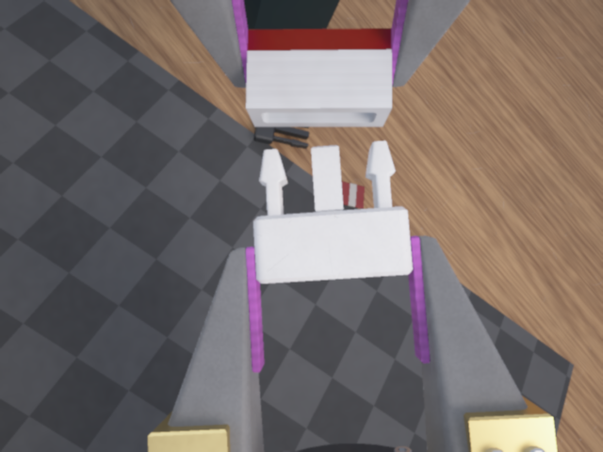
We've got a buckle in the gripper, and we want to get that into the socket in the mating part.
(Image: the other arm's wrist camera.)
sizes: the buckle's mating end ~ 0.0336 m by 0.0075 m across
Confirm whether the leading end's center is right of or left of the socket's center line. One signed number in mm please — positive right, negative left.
2

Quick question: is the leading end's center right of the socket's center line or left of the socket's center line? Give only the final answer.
Right

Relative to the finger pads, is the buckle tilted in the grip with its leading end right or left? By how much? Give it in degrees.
0 deg

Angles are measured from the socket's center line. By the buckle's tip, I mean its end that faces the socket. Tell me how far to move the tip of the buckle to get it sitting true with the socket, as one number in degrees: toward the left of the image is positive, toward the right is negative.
-4°

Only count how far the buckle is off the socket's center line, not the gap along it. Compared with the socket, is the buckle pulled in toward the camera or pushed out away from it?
Pulled in

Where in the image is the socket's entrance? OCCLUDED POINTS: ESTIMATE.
(318, 117)

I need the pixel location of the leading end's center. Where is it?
(324, 149)

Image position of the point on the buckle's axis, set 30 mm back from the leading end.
(332, 267)

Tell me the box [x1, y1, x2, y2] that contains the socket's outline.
[259, 112, 377, 123]

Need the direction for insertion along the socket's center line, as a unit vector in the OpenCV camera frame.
[0.01, -1.00, 0.08]

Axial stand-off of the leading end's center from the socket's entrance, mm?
16 mm

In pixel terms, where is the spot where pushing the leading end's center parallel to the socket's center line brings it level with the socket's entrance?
(325, 89)

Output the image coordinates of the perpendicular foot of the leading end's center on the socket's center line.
(318, 167)

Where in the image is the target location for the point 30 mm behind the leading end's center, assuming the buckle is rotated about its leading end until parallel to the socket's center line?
(323, 267)
